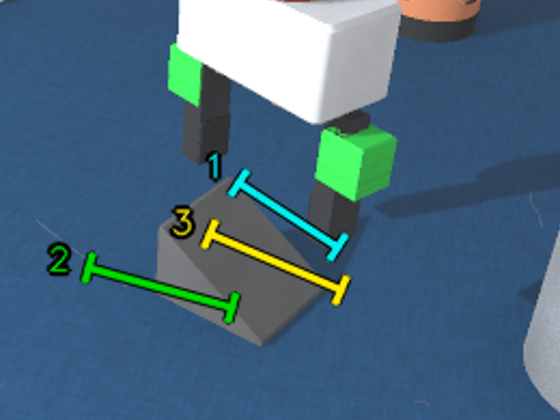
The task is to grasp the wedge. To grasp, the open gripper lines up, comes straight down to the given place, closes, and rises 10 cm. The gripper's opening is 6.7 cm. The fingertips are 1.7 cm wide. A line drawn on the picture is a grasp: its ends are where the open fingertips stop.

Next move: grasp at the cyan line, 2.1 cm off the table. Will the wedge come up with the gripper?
No
